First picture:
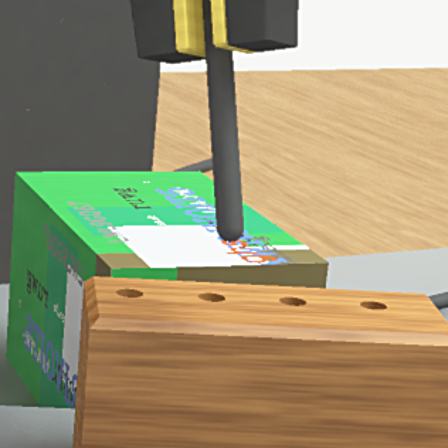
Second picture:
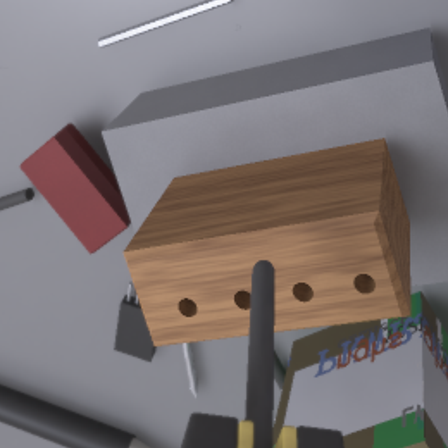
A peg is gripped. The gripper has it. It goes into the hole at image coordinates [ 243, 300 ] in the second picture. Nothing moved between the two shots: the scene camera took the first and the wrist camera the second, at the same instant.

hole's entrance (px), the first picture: (293, 301)
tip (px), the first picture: (231, 242)
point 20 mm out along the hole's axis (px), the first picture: (305, 196)
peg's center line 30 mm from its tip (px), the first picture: (219, 62)
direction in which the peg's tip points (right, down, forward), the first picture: [0.07, 1.00, 0.03]
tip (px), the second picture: (263, 262)
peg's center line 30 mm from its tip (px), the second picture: (258, 435)
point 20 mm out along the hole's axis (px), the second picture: (218, 372)
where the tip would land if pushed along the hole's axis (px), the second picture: (280, 213)
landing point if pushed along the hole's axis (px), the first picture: (221, 334)

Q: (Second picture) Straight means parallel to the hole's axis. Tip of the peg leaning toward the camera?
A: Yes

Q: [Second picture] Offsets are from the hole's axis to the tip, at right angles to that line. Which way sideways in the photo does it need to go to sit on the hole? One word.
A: left

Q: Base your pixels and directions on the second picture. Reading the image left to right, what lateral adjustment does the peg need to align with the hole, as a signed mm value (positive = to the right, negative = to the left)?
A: -1.4 mm

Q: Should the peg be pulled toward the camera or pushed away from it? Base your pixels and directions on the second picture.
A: pushed

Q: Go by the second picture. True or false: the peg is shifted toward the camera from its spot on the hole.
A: True

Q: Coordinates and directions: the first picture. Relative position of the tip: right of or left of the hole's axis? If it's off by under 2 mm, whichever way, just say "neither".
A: left
